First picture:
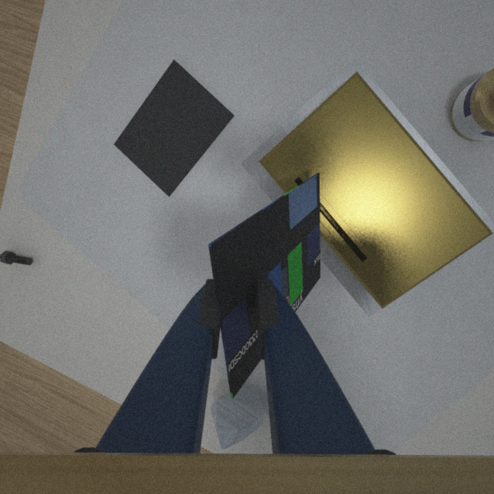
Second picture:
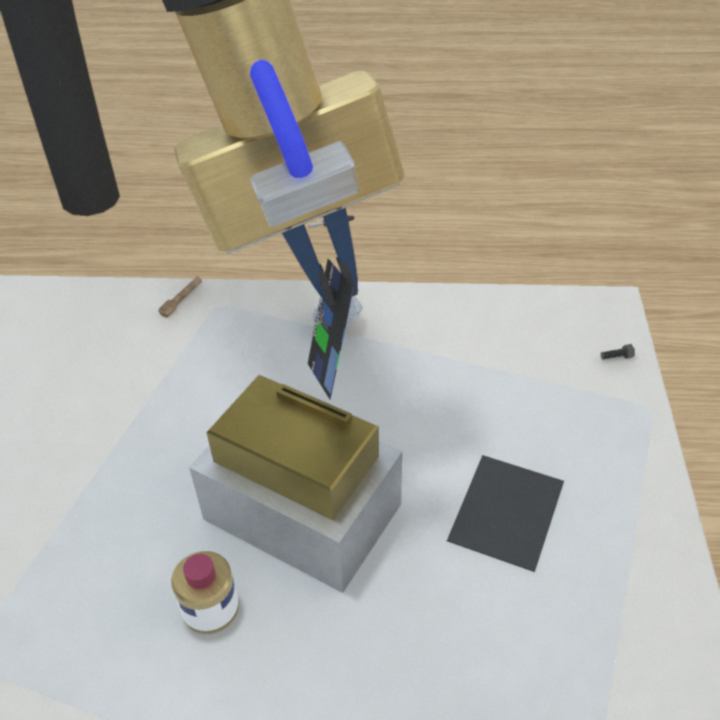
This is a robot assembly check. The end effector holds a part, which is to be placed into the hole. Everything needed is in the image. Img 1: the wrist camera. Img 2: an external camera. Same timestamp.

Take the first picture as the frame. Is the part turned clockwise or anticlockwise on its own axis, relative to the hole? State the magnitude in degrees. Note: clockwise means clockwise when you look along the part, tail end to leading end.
Clockwise, 41°
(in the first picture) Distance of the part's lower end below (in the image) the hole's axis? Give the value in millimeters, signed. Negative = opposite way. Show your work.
Leading end at (319, 228), hole at (330, 219)
Gap along the axis ≈ 18.0 mm
Pushed straight in, it lands at (319, 224)
Its miss has a component of 5.2 px toward the bottom of the picture
Scale that way ≈ 1.88 px/mm
Offset = 5.2 / 1.88 = 2.8 mm
Answer: 2.8
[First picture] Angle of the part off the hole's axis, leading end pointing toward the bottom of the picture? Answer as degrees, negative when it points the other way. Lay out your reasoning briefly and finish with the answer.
Leading end at (319, 228)
50 mm back along its center line: (274, 274)
If it were straight, that would be at (318, 244)
The difference has a component of 34.4 px toward the bottom of the picture
At about 2.74 px/mm, that's 34.4 / 2.74 = 12.6 mm
Its tail end leans asin(12.6 / 50) = 15° that way, so its leading end points toward the top of the picture
Answer: -15
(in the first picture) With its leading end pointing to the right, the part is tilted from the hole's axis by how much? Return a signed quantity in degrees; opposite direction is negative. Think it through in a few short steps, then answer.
Leading end at (319, 228)
50 mm back along its center line: (274, 274)
If it were straight, that would be at (318, 244)
The difference has a component of 43.9 px to the left
At about 2.81 px/mm, that's 43.9 / 2.81 = 15.6 mm
Its tail end leans asin(15.6 / 50) = 18° that way, so its leading end points to the right
Answer: 18
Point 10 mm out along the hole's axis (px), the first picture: (331, 221)
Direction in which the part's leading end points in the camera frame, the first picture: [0.49, -0.39, 0.78]
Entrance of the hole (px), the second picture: (313, 402)
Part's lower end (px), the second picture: (318, 381)
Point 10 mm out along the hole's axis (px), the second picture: (312, 393)
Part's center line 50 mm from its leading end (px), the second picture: (330, 319)
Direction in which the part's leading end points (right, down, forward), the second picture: [-0.20, 0.89, 0.42]
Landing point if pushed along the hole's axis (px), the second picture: (319, 397)
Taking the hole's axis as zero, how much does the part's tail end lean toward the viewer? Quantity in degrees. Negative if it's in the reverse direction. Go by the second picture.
-19
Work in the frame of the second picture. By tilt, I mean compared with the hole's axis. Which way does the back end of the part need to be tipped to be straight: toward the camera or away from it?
The back end needs to be tipped toward the camera.
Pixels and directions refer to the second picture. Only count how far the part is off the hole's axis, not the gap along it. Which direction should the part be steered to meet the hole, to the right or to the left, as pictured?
It should be steered to the left.
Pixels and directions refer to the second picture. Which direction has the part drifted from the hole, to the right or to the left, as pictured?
It has drifted to the right.
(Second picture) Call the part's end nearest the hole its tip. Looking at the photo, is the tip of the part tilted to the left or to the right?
To the left.
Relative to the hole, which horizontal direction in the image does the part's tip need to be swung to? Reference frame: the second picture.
Right
